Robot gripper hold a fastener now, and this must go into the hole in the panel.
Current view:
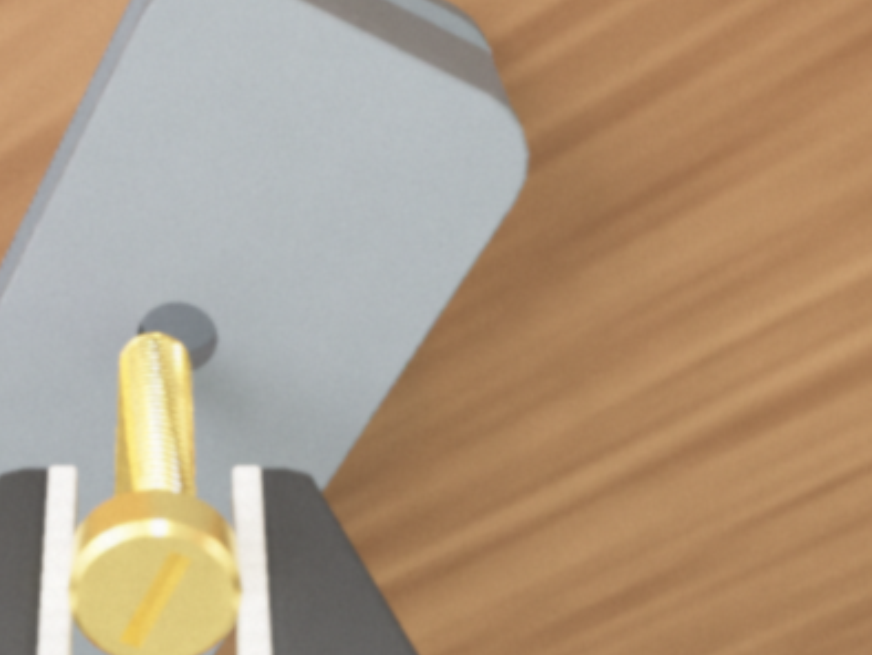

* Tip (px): (154, 363)
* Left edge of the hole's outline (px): (137, 333)
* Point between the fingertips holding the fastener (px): (154, 484)
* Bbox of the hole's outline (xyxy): [137, 302, 217, 372]
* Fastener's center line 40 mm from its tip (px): (154, 573)
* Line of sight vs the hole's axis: 29°
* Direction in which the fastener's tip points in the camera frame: [0.00, -0.44, 0.90]
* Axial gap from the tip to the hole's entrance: 2 mm
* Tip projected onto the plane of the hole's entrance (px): (155, 355)
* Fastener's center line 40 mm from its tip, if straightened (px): (126, 586)

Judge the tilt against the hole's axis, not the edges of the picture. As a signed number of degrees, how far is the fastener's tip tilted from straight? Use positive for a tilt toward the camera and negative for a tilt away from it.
-3°

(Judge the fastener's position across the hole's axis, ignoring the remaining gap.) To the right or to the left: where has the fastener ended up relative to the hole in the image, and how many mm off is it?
To the left, 2 mm

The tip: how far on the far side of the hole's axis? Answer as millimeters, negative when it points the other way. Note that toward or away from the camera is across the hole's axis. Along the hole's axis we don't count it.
+3

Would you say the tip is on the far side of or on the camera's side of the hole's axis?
Far side

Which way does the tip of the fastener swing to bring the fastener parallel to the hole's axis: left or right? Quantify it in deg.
Right, 3°
